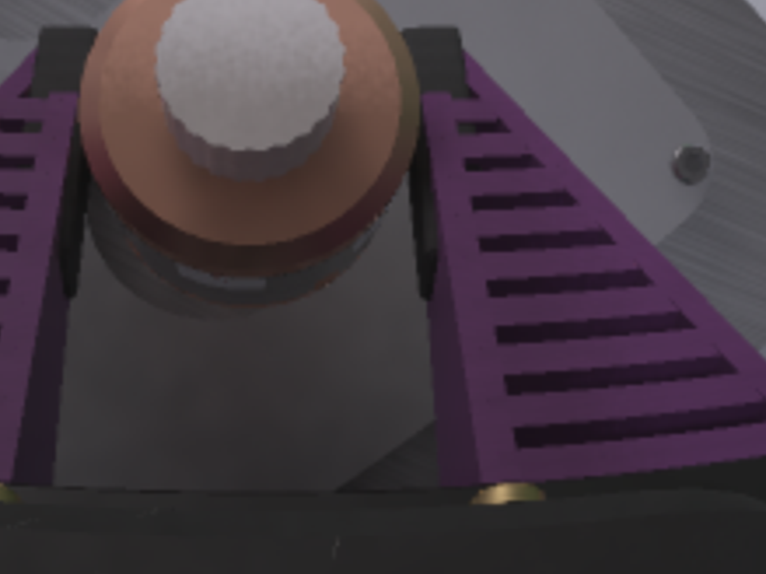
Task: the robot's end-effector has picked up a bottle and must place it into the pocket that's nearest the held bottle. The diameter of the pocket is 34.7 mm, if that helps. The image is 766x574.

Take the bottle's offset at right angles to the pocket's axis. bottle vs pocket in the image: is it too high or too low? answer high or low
low
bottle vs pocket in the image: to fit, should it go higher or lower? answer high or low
high
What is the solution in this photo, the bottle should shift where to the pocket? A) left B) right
A
